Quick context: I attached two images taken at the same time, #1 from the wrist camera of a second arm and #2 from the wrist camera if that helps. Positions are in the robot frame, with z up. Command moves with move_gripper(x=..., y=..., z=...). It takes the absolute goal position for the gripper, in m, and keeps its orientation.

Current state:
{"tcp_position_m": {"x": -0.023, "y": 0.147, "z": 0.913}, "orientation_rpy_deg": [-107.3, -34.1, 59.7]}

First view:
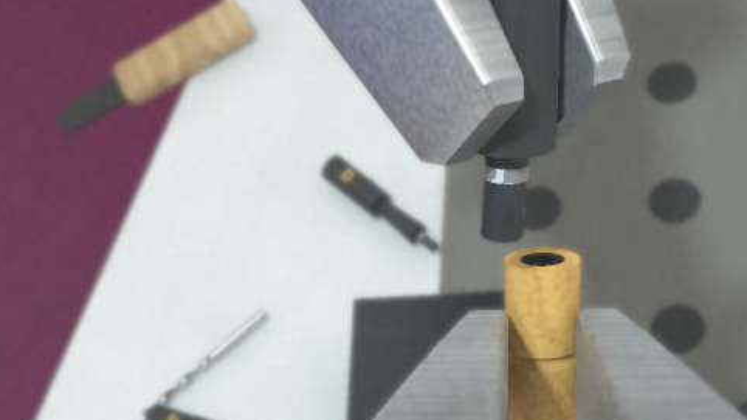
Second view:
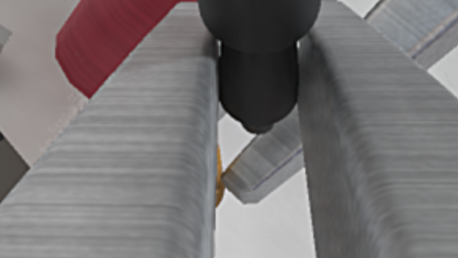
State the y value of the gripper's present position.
0.147
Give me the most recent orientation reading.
[-107.3, -34.1, 59.7]
